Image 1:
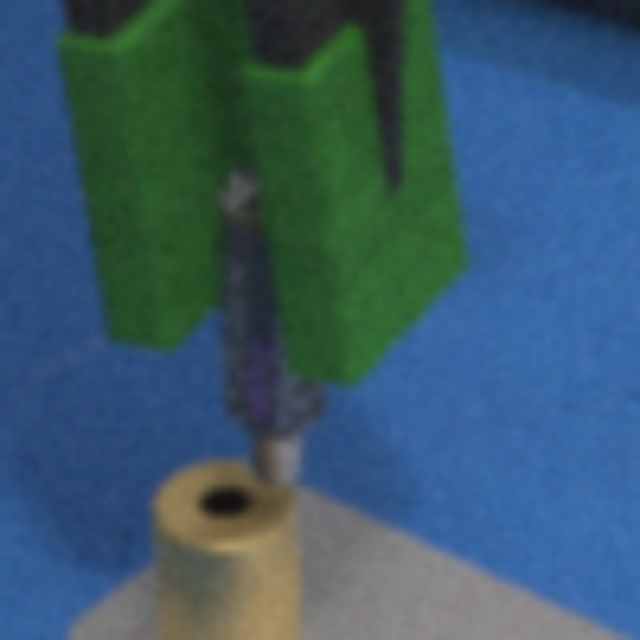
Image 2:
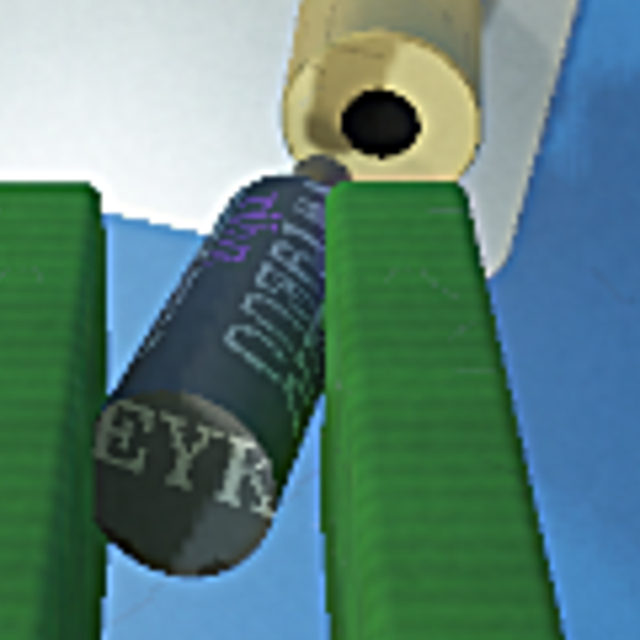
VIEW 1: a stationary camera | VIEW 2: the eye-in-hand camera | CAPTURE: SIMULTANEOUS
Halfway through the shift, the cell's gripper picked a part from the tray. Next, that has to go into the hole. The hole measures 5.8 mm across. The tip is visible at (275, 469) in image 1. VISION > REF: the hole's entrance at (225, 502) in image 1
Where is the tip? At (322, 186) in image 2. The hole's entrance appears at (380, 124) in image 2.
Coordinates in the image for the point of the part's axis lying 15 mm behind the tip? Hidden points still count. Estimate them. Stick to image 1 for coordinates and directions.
(274, 368)
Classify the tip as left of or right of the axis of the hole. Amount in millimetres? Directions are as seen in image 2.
left, 3.6 mm
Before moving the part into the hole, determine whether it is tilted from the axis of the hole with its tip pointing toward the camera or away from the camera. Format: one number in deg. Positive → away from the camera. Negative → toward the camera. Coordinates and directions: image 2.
8
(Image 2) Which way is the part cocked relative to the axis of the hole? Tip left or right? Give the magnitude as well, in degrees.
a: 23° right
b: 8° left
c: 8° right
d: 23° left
c
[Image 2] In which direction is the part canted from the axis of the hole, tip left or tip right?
right
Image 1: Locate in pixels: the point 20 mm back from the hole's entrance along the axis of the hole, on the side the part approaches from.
(218, 342)
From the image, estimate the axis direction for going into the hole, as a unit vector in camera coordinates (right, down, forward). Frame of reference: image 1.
[0.01, 0.85, 0.53]
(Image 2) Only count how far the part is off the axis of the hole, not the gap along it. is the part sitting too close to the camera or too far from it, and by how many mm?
too far from the camera, 3.9 mm
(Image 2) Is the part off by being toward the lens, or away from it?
Away from the lens, 3.9 mm.
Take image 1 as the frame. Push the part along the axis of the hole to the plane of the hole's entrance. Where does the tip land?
(276, 493)
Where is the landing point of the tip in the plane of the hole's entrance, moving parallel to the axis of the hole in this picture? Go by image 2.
(325, 163)
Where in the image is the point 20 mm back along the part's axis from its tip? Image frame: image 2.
(259, 314)
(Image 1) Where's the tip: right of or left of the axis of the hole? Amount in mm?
right, 5.2 mm
